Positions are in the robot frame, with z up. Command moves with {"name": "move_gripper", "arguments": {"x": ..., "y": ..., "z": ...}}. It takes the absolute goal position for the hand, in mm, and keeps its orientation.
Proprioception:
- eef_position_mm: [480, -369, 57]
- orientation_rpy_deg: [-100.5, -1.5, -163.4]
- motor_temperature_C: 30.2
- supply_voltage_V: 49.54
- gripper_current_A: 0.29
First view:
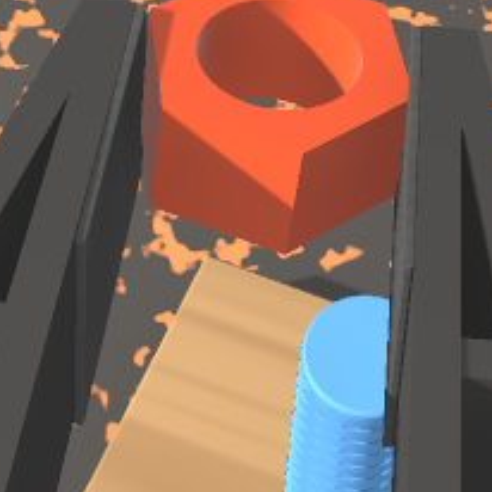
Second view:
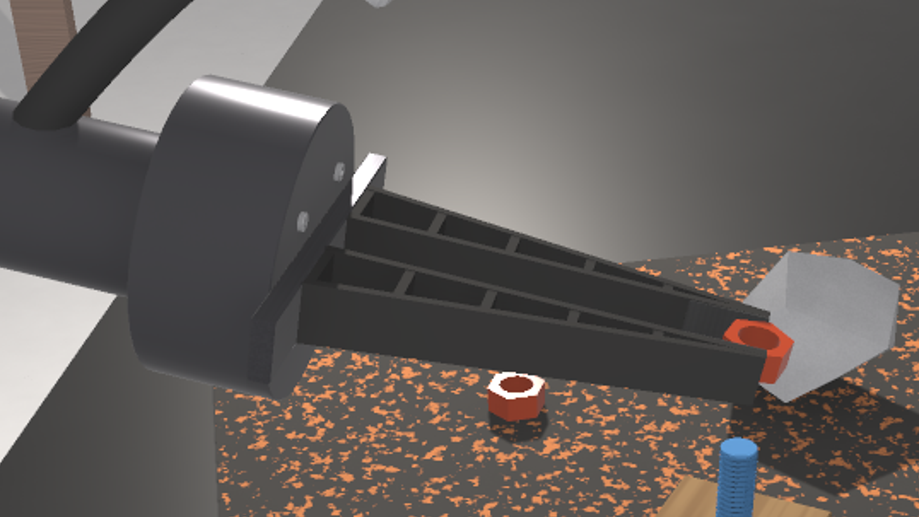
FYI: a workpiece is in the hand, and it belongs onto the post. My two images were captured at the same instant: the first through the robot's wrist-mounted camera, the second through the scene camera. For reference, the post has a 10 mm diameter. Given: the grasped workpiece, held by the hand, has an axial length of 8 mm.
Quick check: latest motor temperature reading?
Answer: 30.2 C
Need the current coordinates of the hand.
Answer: [480, -369, 57]
